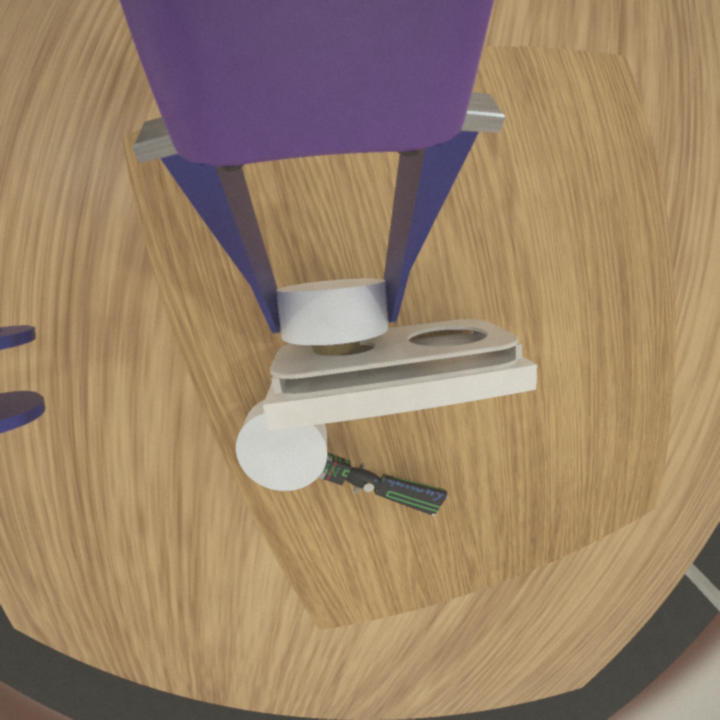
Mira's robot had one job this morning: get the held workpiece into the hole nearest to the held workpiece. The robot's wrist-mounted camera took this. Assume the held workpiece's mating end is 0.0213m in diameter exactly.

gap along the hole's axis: 1 mm
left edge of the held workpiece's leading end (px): [313, 351]
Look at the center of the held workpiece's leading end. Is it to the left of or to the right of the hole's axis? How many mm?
left, 6 mm
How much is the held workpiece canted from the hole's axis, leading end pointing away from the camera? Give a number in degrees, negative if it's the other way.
0
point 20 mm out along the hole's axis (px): [345, 303]
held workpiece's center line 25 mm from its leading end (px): [331, 293]
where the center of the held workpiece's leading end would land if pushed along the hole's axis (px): [336, 350]
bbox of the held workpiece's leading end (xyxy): [313, 343, 359, 355]
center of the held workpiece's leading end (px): [336, 349]
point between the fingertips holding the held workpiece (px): [333, 313]
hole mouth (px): [350, 348]
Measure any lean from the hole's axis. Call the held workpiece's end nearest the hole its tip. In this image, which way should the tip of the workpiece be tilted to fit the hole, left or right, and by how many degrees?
Right, 3 degrees
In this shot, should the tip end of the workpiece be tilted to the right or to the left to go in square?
It should be tilted to the right.
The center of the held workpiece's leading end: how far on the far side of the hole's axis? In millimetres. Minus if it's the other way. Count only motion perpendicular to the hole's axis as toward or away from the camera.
-1
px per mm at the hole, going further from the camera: 0.6
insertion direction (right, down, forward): [0.12, 0.95, 0.29]
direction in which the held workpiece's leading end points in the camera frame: [0.07, 0.96, 0.28]
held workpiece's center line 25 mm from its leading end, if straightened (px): [328, 293]
